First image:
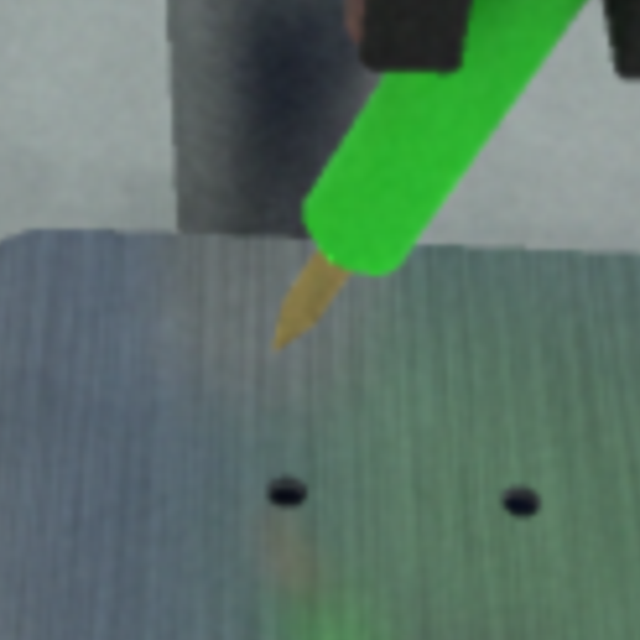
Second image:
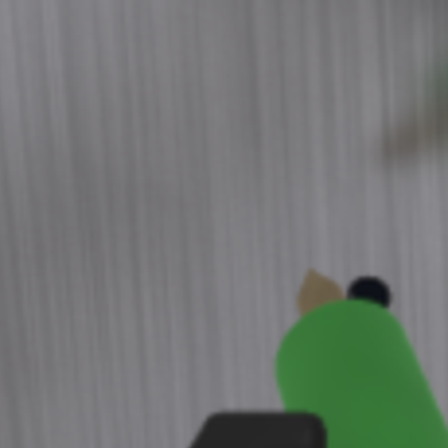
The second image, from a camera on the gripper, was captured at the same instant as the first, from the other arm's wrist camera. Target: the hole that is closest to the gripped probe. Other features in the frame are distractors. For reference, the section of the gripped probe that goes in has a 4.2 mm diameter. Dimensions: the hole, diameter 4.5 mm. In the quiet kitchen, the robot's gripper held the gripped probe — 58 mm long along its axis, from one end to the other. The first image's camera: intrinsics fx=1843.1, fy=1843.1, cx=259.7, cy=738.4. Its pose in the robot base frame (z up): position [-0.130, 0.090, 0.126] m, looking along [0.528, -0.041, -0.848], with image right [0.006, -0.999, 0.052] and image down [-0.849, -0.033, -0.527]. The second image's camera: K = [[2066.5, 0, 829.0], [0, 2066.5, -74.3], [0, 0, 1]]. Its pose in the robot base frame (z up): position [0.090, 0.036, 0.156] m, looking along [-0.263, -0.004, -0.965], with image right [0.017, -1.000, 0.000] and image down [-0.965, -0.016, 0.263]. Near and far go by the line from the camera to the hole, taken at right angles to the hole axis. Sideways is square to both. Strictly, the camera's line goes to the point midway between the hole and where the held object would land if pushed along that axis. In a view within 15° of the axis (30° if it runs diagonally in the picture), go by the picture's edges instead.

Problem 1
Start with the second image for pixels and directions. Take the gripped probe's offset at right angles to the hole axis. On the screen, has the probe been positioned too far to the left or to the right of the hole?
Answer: It has been positioned too far to the left.

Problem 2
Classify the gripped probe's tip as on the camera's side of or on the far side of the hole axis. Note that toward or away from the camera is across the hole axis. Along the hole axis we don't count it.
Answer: Camera's side

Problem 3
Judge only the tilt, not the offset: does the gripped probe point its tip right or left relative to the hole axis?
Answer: Left
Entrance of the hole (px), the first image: (287, 492)
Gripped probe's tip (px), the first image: (274, 349)
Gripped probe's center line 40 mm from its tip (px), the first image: (464, 67)
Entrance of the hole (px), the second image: (368, 296)
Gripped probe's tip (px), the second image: (310, 272)
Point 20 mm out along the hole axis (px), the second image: (320, 393)
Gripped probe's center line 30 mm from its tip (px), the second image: (366, 425)
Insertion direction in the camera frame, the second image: [0.00, -0.26, 0.96]
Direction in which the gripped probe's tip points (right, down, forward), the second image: [-0.37, -0.25, 0.89]
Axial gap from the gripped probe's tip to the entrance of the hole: 13.1 mm
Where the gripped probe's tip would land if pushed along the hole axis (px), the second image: (342, 215)
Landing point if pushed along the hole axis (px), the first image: (267, 431)
